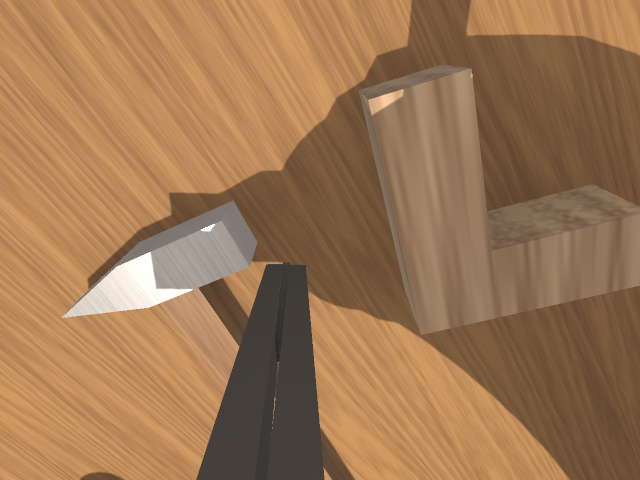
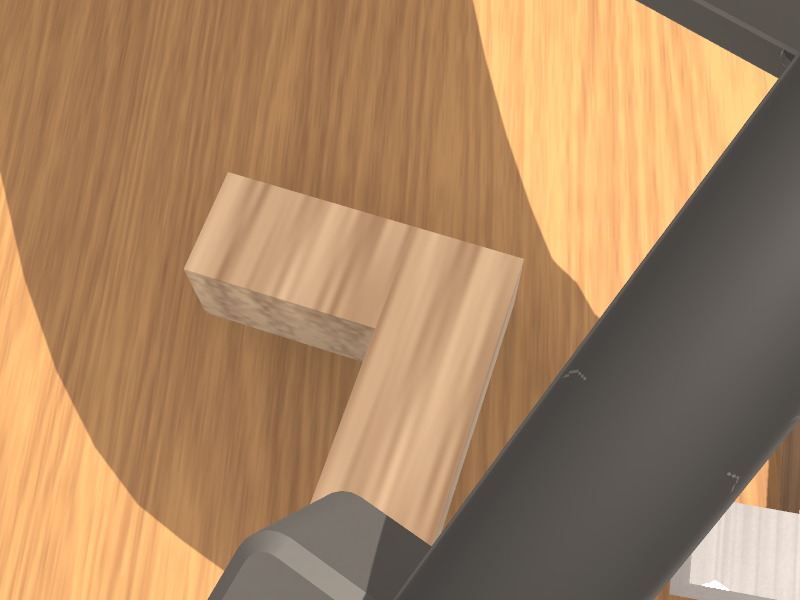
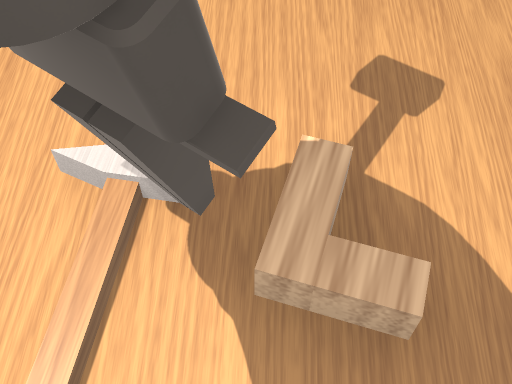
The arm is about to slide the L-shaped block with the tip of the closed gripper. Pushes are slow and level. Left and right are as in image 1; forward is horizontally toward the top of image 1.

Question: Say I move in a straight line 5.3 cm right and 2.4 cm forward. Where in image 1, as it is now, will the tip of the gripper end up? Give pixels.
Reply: (435, 215)

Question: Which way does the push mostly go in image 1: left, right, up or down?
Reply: right

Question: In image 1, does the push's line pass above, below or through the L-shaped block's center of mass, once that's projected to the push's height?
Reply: Above it

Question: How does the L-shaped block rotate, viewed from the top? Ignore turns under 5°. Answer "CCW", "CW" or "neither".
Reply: CW
